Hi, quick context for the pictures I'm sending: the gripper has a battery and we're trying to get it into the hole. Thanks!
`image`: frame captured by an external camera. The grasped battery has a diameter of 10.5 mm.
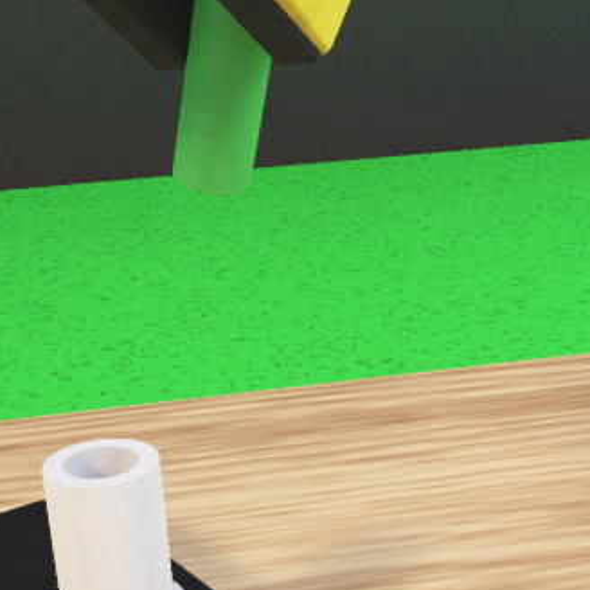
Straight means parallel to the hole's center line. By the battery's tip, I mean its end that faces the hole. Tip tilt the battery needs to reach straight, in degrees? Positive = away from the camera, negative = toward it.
-13°

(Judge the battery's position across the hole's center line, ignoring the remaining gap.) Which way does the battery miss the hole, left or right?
right

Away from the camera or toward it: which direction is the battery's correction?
Away from the camera.

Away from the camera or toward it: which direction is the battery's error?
Toward the camera.

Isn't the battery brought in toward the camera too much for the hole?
Yes

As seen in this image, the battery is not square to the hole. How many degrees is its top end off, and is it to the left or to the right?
11 degrees, to the right
